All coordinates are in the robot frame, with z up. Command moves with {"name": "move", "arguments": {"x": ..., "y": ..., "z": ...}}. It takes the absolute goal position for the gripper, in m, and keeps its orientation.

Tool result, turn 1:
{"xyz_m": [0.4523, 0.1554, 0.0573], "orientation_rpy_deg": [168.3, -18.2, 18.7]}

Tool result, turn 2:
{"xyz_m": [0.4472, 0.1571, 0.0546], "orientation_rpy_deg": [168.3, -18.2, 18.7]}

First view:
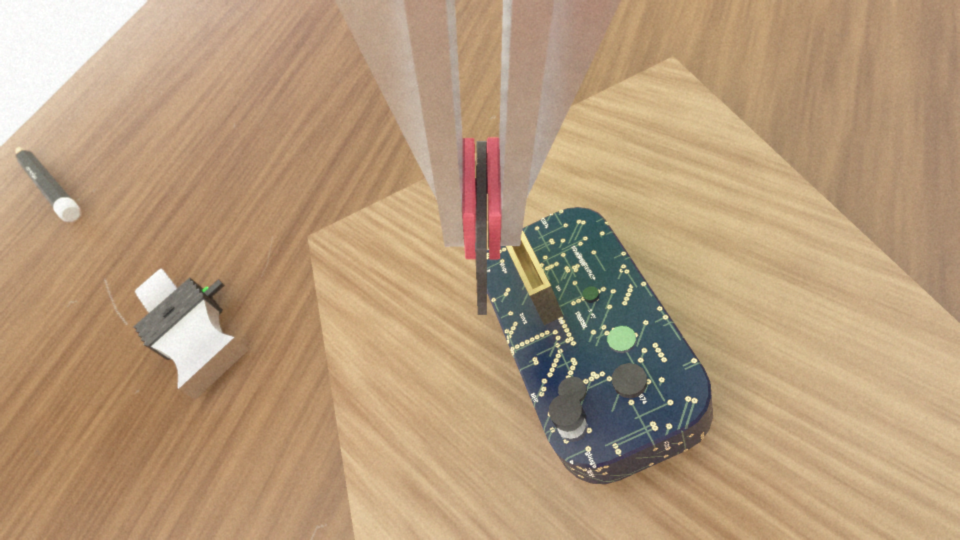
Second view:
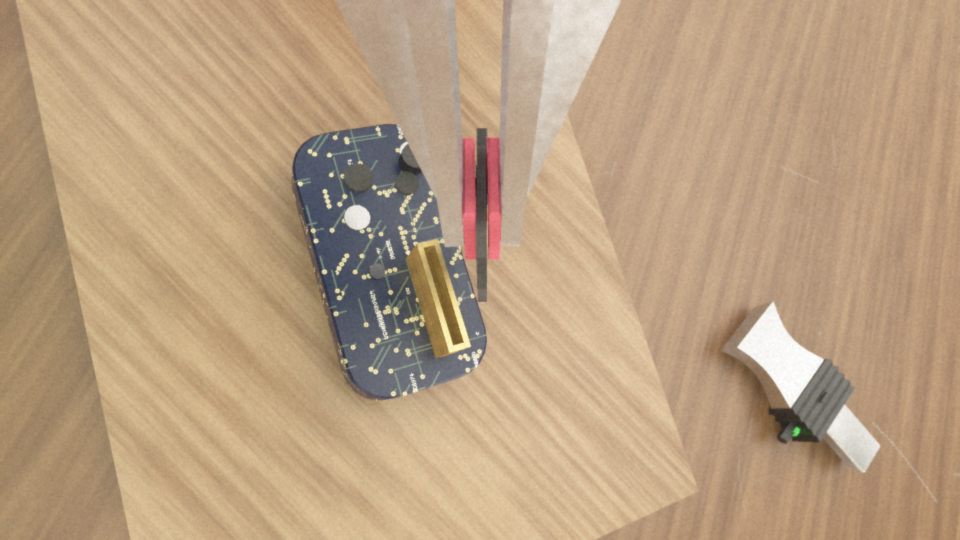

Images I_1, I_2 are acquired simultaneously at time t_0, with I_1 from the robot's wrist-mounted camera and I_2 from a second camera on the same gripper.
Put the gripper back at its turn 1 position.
{"name": "move", "arguments": {"x": 0.4523, "y": 0.1554, "z": 0.0573}}
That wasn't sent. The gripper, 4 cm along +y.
{"name": "move", "arguments": {"x": 0.4472, "y": 0.1971, "z": 0.0546}}
